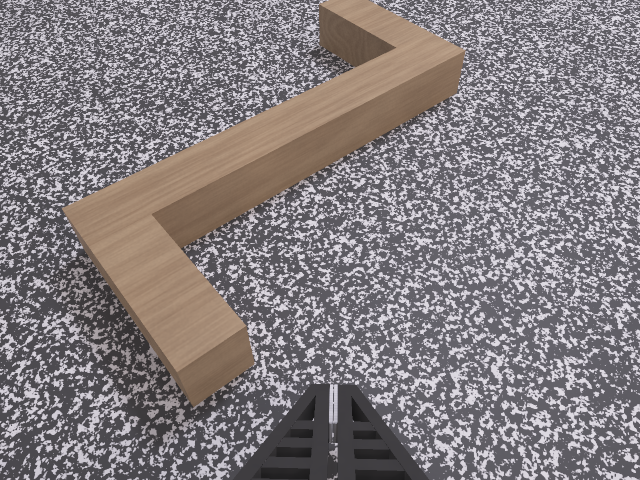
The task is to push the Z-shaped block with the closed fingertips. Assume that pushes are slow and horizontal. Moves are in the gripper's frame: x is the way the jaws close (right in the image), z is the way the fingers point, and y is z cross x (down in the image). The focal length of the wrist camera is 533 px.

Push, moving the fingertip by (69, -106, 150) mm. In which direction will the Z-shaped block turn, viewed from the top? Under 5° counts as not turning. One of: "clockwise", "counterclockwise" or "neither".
neither

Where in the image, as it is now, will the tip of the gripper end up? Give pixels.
(486, 23)

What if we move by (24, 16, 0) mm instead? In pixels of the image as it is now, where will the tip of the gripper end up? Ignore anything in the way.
(429, 453)

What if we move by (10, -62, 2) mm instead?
(382, 137)

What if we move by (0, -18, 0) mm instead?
(334, 326)
